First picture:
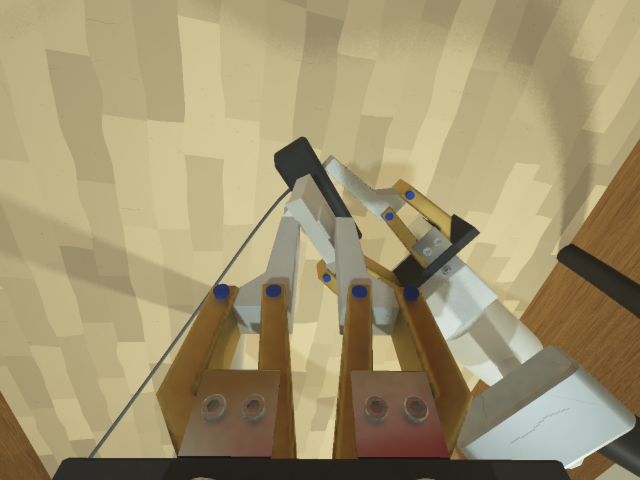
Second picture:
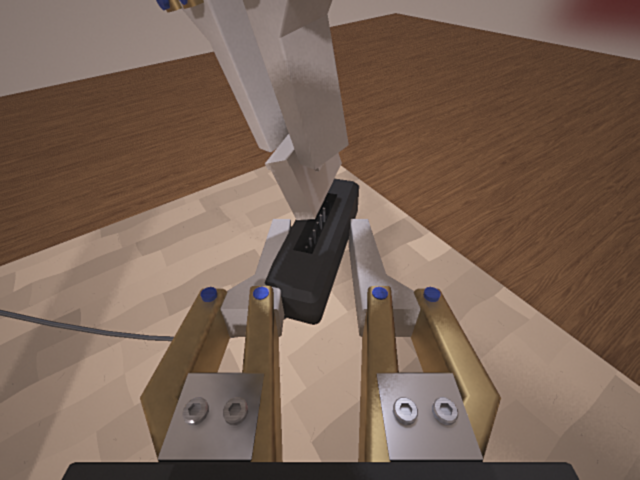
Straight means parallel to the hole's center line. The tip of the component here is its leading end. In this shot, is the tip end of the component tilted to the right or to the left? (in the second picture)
It's tilted to the right.

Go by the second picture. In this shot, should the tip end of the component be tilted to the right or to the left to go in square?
It should be tilted to the left.

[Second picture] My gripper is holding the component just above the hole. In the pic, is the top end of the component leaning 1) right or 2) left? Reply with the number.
2

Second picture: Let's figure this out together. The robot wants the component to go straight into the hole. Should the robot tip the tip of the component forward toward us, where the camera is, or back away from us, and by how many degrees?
Back away from us, 7 degrees.

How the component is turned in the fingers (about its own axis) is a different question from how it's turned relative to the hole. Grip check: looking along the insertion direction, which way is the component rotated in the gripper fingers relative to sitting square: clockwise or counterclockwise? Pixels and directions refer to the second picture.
Counterclockwise

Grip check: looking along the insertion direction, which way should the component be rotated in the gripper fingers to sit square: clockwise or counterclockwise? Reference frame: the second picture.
Clockwise

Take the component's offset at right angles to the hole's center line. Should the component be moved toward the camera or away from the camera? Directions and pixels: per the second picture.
toward the camera

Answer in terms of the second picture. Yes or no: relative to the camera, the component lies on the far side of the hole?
Yes

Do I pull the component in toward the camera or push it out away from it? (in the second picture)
Pull it in toward the camera, 3.7 mm.

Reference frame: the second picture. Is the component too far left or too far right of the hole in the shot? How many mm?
Right, 2.1 mm
